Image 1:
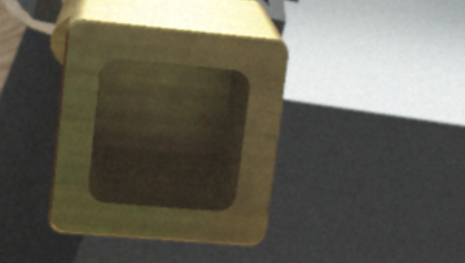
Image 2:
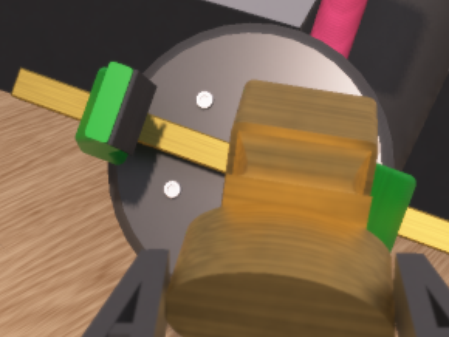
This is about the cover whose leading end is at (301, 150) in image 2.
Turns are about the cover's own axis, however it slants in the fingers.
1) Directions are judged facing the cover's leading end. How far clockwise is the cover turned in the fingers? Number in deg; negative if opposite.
-7
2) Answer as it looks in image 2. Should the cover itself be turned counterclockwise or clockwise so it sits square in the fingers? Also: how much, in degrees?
counterclockwise, 7 deg
